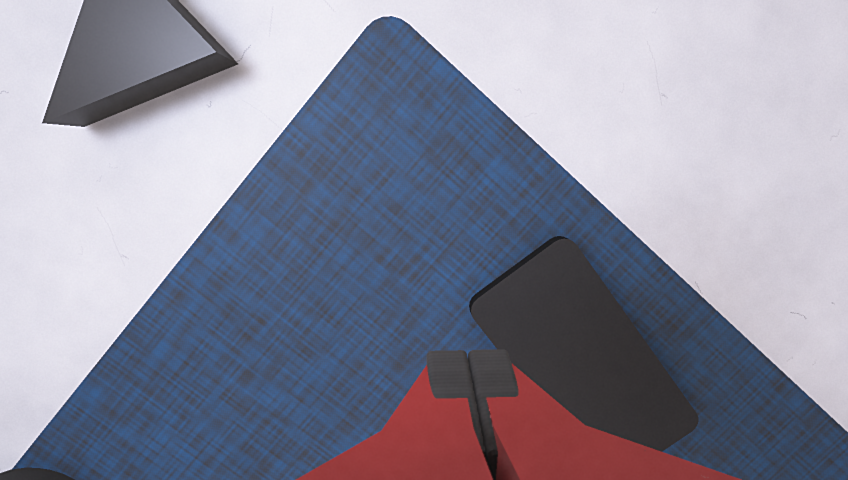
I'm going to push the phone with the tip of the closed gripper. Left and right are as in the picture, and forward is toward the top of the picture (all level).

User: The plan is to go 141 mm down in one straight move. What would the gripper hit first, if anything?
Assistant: Nothing
